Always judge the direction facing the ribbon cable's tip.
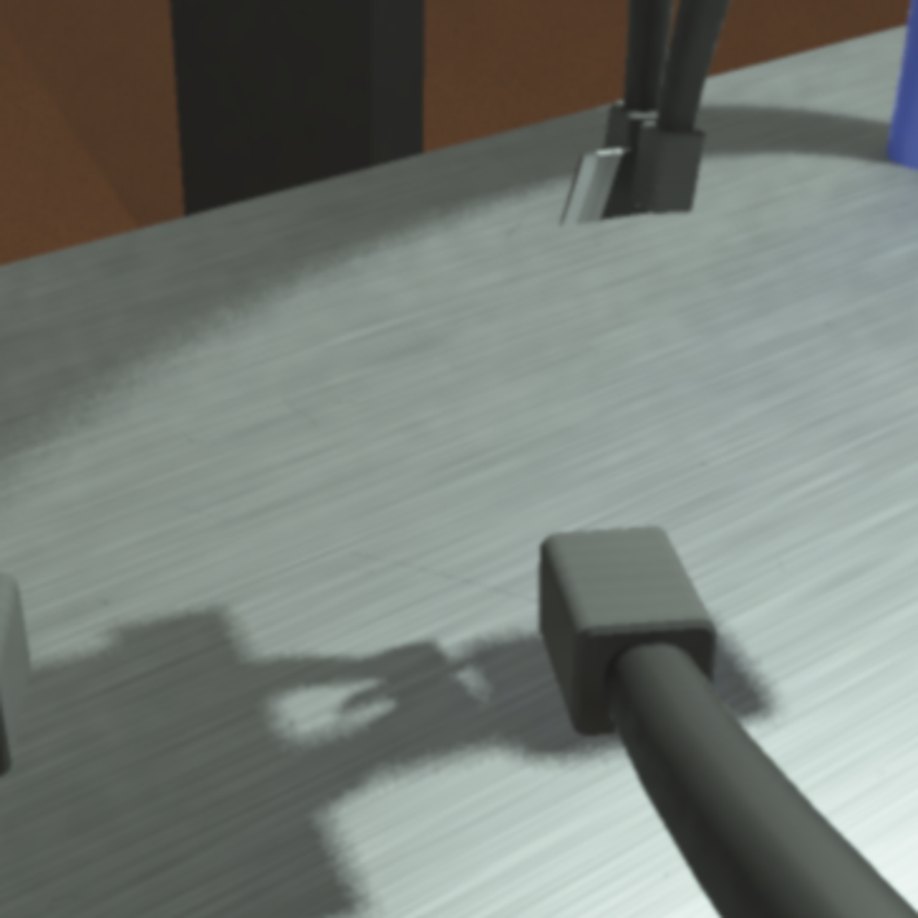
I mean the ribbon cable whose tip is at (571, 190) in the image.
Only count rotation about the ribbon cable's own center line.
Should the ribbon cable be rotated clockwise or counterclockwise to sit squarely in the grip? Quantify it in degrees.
15.5 degrees counterclockwise
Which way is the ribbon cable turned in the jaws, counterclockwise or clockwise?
Clockwise
